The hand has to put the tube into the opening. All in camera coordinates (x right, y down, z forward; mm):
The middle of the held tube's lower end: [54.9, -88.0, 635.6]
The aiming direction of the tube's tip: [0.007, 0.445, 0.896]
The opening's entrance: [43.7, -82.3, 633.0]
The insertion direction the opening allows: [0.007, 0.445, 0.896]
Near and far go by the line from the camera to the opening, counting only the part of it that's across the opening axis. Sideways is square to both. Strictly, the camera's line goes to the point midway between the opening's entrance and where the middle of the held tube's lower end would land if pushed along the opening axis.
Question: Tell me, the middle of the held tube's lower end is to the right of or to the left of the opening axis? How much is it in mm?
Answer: right, 10.4 mm

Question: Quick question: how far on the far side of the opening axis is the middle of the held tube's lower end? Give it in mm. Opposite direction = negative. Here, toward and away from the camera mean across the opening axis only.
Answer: 7.5

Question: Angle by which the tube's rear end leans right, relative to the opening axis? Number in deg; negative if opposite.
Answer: 0
